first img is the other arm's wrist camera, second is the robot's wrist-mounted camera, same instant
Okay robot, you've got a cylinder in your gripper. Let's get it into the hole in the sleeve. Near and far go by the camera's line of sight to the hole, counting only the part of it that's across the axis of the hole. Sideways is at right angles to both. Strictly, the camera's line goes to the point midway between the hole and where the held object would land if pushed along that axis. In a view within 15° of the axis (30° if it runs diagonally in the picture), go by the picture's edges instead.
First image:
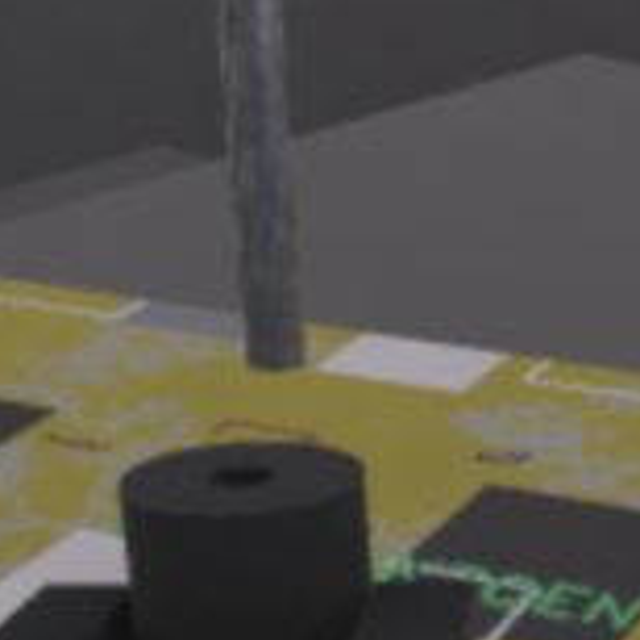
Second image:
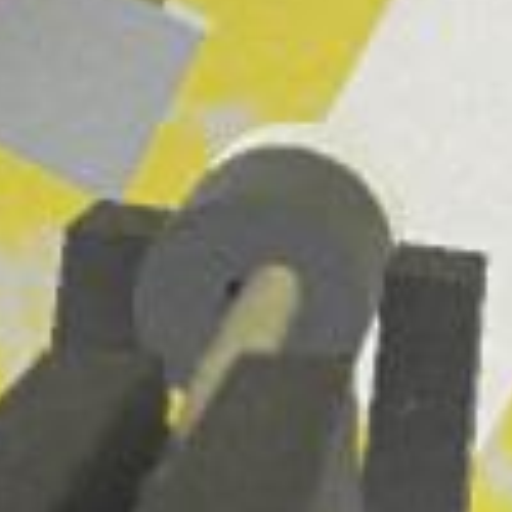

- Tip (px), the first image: (276, 362)
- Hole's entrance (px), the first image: (242, 476)
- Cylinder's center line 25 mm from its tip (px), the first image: (249, 28)
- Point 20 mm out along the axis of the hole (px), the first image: (218, 215)
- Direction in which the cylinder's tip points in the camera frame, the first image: [-0.01, 0.91, 0.42]
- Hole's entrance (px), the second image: (251, 309)
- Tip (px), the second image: (272, 292)
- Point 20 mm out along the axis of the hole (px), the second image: (205, 387)
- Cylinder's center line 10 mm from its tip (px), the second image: (251, 336)
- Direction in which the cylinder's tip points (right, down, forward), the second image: [-0.04, -0.38, 0.93]
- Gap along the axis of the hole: 7.8 mm
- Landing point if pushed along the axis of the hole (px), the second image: (288, 265)
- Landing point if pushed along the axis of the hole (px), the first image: (284, 459)

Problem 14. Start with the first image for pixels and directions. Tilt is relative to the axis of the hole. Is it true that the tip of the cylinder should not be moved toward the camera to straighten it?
No

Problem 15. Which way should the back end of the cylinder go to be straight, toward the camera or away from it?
Away from the camera, by 2.4°.

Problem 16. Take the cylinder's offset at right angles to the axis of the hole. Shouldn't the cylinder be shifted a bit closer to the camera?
Yes
